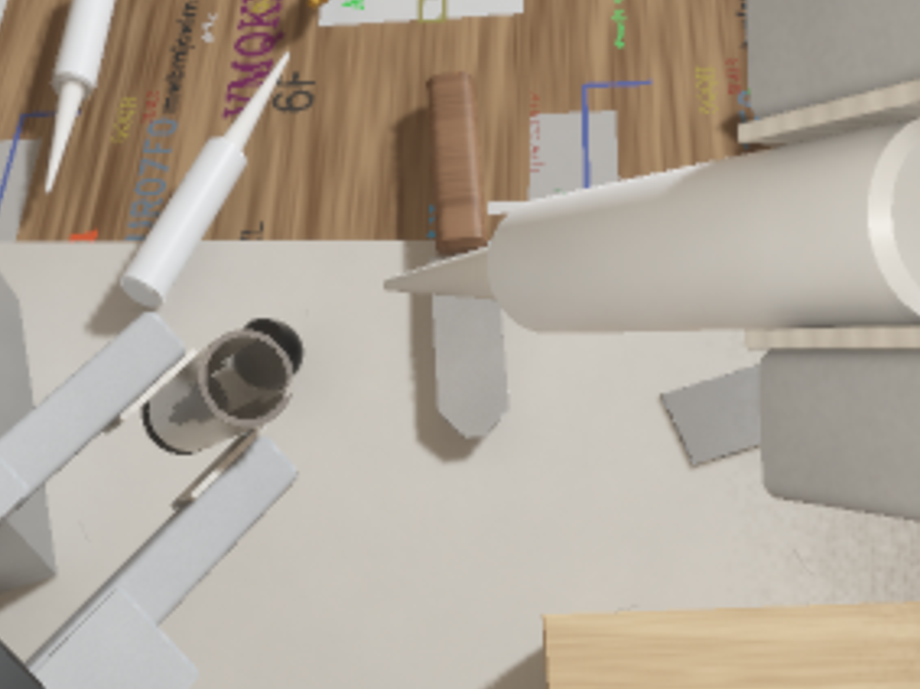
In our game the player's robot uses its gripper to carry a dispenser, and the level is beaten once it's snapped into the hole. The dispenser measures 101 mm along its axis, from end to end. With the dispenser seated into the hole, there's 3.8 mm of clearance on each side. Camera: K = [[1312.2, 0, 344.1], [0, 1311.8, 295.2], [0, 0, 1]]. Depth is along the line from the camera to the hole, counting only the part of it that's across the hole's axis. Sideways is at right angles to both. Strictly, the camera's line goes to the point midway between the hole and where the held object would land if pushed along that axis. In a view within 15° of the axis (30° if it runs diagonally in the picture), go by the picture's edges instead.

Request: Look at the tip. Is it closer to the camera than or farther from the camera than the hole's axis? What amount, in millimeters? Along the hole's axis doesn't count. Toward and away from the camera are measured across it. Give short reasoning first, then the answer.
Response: Tip at (388, 285), hole at (247, 377)
Gap along the axis ≈ 69.0 mm
Pushed straight in, it lands at (250, 365)
Its miss has a component of 8.7 px farther from the camera
Scale that way ≈ 5.11 px/mm
Offset = 8.7 / 5.11 = 1.7 mm
Answer: Farther, 1.7 mm
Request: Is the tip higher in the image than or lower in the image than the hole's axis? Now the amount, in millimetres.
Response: Higher, 1.7 mm
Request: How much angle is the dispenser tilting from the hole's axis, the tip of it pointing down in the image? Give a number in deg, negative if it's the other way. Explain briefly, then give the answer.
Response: Tip at (388, 285)
50 mm back along its center line: (574, 263)
If it were straight, that would be at (568, 180)
The difference has a component of 74.9 px down in the image
At about 9.68 px/mm, that's 74.9 / 9.68 = 7.7 mm
Its rear end leans asin(7.7 / 50) = 9° that way, so its tip points up in the image
Answer: -9
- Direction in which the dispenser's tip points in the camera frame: [-0.35, 0.04, 0.94]
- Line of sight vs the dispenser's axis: 23°
